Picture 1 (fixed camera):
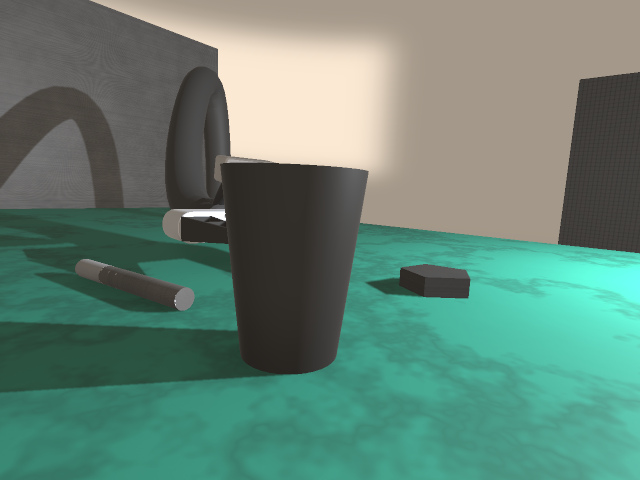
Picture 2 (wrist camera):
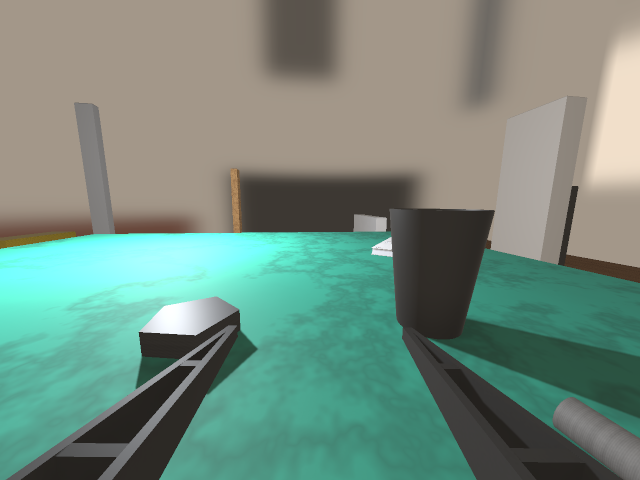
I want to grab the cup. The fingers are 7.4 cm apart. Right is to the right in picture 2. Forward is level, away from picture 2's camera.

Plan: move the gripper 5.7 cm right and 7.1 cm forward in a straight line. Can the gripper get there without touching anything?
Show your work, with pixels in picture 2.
Path of the gripper's tip: [319, 332] to [395, 280]
Height above the table: 4.3 cm to 4.3 cm
After 7.6 cm, a finger hits the cup at [446, 283].
Answer: No
